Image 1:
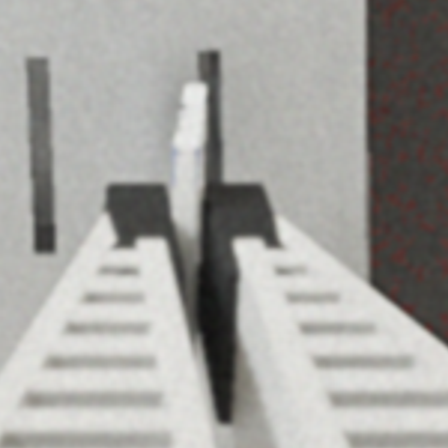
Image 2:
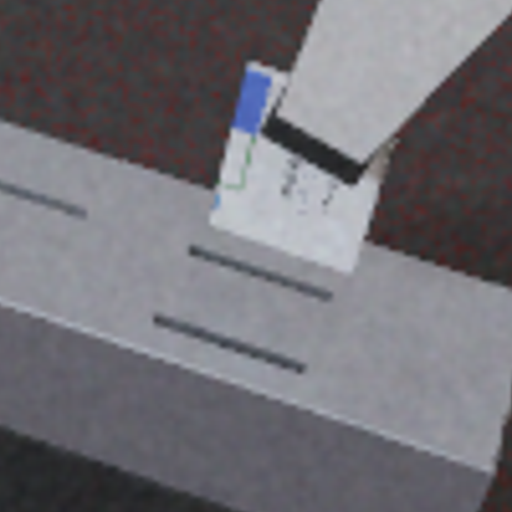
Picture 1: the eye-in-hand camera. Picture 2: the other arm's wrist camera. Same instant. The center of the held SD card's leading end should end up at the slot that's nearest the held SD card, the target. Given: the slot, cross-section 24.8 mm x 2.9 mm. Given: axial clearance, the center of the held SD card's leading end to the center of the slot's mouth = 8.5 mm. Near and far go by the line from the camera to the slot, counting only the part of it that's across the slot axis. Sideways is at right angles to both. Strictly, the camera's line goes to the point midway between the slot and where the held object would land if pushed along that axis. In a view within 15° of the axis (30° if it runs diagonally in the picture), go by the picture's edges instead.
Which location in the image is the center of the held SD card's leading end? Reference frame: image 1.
(193, 187)
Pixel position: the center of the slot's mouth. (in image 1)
(211, 150)
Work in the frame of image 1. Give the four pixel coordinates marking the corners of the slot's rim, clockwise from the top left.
(197, 50), (221, 49), (225, 248), (202, 249)
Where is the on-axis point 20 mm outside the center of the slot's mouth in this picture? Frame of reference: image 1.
(233, 193)
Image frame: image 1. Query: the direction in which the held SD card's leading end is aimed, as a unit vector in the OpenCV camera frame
[0.14, -0.13, 0.98]
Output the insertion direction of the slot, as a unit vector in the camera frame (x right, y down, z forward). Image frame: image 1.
[0.01, -0.15, 0.99]
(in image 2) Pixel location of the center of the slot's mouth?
(259, 272)
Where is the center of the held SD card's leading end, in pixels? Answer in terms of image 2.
(281, 246)
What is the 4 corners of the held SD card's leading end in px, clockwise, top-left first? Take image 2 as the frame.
(212, 217), (354, 266), (351, 275), (208, 225)
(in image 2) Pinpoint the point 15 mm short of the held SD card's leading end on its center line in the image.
(301, 176)
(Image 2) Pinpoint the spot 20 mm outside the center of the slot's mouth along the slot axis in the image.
(290, 173)
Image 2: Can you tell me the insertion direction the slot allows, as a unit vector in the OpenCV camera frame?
[-0.15, 0.74, 0.66]
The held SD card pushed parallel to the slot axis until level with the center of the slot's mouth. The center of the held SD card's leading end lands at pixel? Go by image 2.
(267, 287)
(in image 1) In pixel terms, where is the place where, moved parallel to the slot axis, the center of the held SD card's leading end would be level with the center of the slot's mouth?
(186, 169)
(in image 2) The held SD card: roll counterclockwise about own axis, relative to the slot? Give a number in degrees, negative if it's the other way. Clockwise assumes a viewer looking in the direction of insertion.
-2
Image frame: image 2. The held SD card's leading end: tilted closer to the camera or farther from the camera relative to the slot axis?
farther
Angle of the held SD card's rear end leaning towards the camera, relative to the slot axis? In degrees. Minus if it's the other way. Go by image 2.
8
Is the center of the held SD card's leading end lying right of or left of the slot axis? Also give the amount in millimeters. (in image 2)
right, 2.1 mm
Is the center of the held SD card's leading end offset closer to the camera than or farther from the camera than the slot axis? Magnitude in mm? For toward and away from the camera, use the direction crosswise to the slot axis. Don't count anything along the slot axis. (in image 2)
closer, 3.2 mm
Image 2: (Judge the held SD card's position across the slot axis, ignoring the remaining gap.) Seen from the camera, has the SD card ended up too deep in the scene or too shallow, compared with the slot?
Too shallow
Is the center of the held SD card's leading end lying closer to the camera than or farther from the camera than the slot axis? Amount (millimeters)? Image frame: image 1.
farther, 0.9 mm
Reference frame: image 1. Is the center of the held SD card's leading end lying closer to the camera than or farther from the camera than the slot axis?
farther
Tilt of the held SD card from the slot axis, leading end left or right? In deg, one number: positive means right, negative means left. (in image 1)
7
